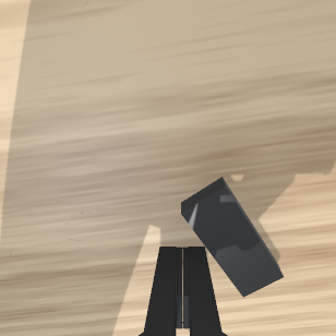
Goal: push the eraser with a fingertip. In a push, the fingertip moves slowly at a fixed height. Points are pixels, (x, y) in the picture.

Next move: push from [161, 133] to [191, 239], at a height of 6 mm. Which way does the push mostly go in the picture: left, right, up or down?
down

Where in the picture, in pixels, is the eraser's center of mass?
[233, 240]

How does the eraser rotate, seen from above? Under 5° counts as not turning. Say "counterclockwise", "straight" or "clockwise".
counterclockwise
